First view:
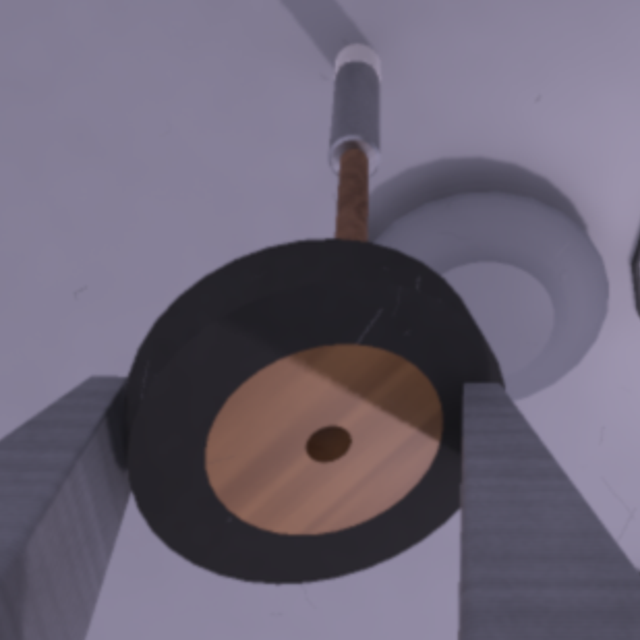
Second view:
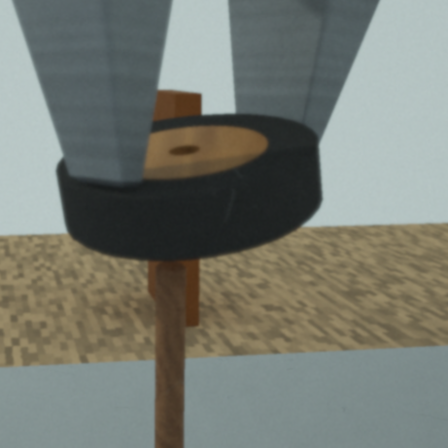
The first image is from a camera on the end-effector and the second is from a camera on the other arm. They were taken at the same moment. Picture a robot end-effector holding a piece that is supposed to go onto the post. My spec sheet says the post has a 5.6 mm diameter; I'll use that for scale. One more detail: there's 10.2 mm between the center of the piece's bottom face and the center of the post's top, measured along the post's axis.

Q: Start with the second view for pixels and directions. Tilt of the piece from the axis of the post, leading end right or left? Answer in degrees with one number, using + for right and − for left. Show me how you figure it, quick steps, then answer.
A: Leading end at [191, 207]
10 mm back along its center line: [185, 157]
If it were straight, that would be at [192, 154]
The difference has a component of 6.9 px left
At about 5.46 px/mm, that's 6.9 / 5.46 = 1.3 mm
Its back end leans asin(1.3 / 10) = 7° that way, so its leading end points right
Answer: +7

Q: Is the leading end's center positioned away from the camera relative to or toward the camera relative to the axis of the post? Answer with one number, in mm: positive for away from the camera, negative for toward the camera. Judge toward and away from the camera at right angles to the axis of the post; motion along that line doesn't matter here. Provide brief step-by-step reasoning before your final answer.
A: The second view: leading end at [191, 207], post at [170, 263]
The first view: leading end at [312, 392], post at [346, 351]
Let g be the gap along the axis, d the offset away from the second view's camera, and s the offset to the right in the second view
s ≈ 3.7 mm
In the second view it looks 10.5 mm out along the axis: 0.97 g + 0.24 d = 10.5
In the first view it looks -4.4 mm across the axis (right is positive): -0.69 d - 0.72 s = -4.4
Solving: g = 10.2 mm, d = 2.5 mm
Answer: +2.5

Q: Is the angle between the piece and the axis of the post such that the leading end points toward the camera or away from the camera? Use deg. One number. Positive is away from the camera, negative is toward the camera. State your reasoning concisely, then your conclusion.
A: Leading end at [191, 207]
10 mm back along its center line: [185, 157]
If it were straight, that would be at [192, 154]
The difference has a component of 1.2 px toward the camera
At about 0.58 px/mm, that's 1.2 / 0.58 = 2.1 mm
Its back end leans asin(2.1 / 10) = 12° that way, so its leading end points away from the camera
Answer: +12
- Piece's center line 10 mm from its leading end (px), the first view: [326, 438]
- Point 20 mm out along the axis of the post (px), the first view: [343, 446]
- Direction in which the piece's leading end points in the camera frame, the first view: [-0.34, -0.49, 0.80]
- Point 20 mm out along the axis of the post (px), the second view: [171, 156]
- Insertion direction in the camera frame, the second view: [0.00, 0.99, 0.12]
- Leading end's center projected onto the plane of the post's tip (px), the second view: [190, 261]
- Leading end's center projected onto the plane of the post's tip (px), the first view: [316, 346]
